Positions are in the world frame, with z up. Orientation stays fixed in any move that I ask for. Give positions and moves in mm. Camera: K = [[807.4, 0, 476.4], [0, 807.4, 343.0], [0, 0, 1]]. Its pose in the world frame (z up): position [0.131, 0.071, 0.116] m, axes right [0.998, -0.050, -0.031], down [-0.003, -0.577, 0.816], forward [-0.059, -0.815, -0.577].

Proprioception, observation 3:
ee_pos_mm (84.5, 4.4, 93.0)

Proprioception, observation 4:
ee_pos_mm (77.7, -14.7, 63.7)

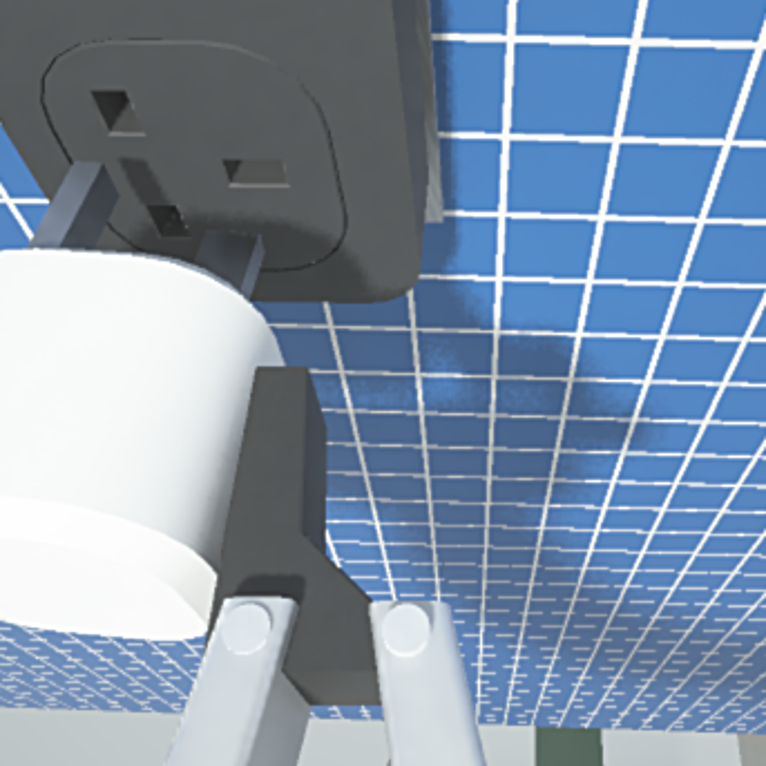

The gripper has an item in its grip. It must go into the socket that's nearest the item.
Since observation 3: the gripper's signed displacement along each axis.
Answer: (-6.8, -19.1, -29.3)
